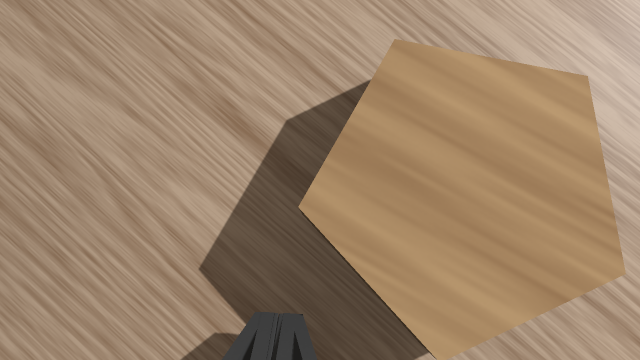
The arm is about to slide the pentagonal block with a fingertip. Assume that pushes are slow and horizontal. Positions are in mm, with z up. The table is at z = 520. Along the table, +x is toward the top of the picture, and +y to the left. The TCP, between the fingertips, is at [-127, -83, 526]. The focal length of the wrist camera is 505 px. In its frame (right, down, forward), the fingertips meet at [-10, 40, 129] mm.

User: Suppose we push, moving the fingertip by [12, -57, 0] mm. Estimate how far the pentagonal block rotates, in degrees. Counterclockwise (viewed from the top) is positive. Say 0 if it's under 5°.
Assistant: 38
